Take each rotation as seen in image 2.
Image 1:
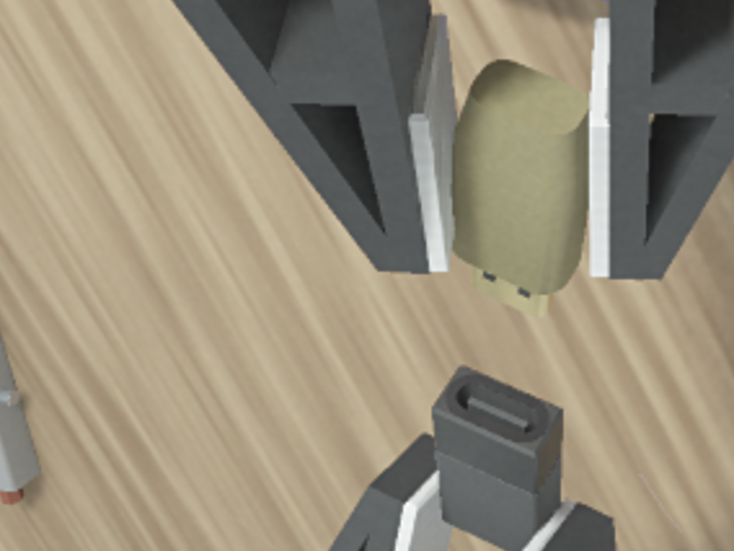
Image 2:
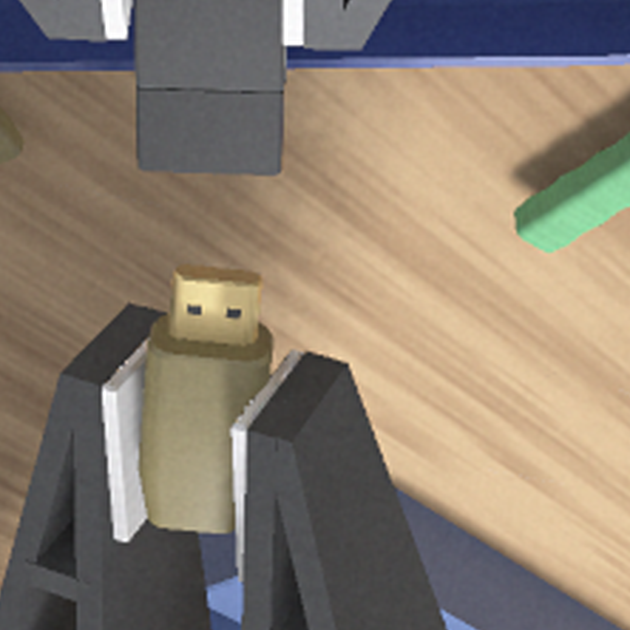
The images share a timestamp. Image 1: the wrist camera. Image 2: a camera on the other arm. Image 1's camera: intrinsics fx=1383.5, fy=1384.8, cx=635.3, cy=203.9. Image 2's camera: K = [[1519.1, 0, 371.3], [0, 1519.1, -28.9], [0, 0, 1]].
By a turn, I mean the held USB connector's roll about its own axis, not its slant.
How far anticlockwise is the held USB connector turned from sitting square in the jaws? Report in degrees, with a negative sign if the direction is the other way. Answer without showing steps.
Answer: 23
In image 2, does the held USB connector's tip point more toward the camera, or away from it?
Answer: Toward
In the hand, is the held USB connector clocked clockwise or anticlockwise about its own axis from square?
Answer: Anticlockwise
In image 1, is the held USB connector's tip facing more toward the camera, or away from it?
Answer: Away
